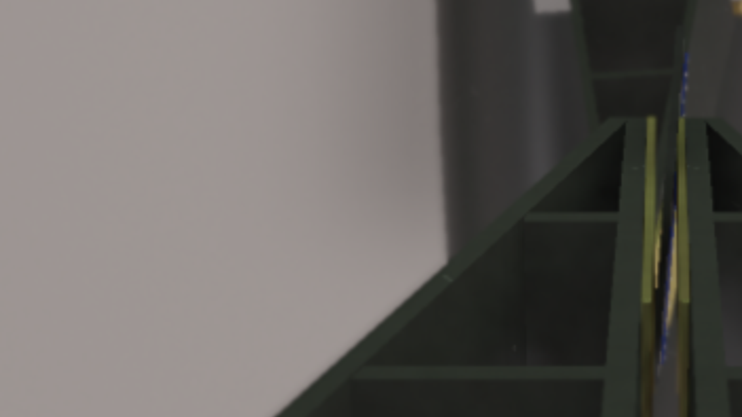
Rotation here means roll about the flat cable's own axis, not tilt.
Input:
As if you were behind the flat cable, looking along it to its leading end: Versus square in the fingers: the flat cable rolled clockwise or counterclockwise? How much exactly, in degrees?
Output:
Clockwise, 4 degrees

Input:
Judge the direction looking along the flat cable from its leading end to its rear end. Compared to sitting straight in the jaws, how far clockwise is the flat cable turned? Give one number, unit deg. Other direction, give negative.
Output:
-4

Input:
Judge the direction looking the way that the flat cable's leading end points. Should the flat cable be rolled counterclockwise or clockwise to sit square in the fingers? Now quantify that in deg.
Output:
Counterclockwise, 4 degrees
